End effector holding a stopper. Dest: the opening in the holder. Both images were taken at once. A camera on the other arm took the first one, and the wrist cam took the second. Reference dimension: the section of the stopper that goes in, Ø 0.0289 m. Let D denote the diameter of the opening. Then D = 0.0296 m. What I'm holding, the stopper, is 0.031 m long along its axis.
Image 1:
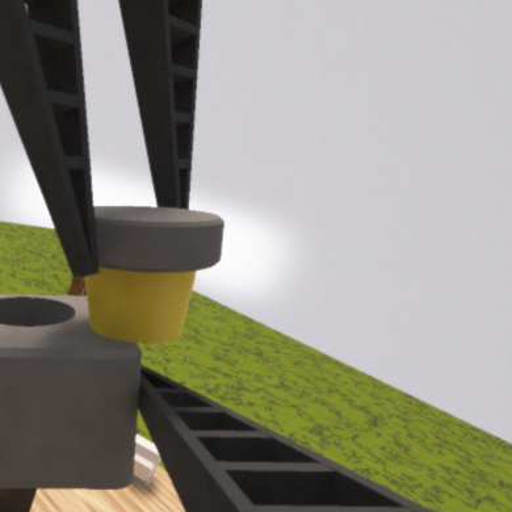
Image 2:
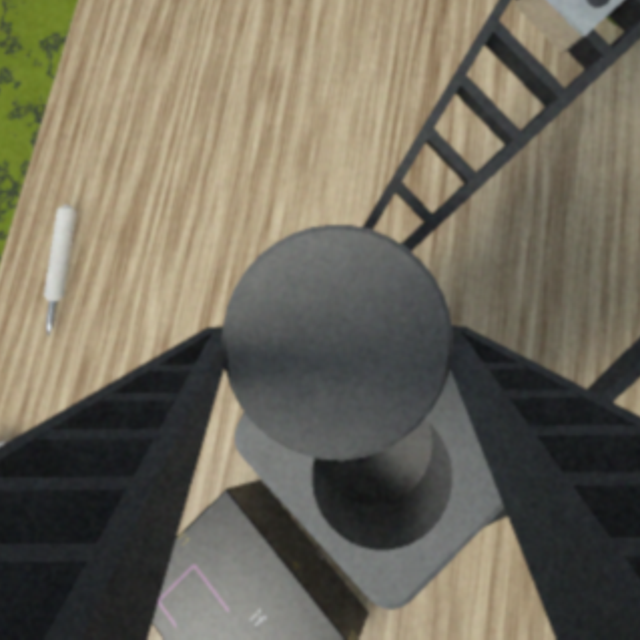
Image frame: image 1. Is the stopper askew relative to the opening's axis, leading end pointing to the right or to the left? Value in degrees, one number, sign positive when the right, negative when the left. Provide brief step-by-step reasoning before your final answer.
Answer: Leading end at x=134, y=327
30 mm back along its center line: x=141, y=217
If it were straight, that would be at x=141, y=217
The difference has a component of 0.0 px to the left
At about 3.91 px/mm, that's 0.0 / 3.91 = 0.0 mm
Its back end leans asin(0.0 / 30) = 0° that way
Answer: 0

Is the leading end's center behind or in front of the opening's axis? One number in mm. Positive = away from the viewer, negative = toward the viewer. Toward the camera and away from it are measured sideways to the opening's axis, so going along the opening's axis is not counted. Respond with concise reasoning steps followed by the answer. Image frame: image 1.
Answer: Image 1: leading end at x=134, y=327, opening at x=26, y=310
Image 2: leading end at x=334, y=325, opening at x=382, y=476
Let g be the gap along the axis, d the offset away from image 1's camera, and s the offset to the right in image 1
s ≈ 30.9 mm
In image 1 it looks -4.0 mm out along the axis: 0.96 g + 0.29 d - 0.03 s = -4.0
In image 2 it looks -1.0 mm across the axis (right is positive): -0.93 d - 0.36 s = -1.0
Solving: g = 0.1 mm, d = -10.9 mm
Answer: -10.9

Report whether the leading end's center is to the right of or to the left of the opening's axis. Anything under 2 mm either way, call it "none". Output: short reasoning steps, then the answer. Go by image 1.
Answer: Leading end at x=134, y=327, opening at x=26, y=310
Gap along the axis ≈ 0.1 mm
Pushed straight in, it lands at x=134, y=327
Its miss has a component of 109.2 px to the right
Scale that way ≈ 3.53 px/mm
Offset = 109.2 / 3.53 = 30.9 mm
Answer: Right
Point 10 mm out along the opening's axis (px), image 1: x=26, y=277
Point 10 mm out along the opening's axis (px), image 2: x=386, y=490
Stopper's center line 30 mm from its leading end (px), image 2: x=337, y=340
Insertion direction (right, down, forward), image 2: [-0.02, 0.11, 0.99]
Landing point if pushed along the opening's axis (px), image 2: x=334, y=325

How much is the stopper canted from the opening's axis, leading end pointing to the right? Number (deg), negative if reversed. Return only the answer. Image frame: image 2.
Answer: 0
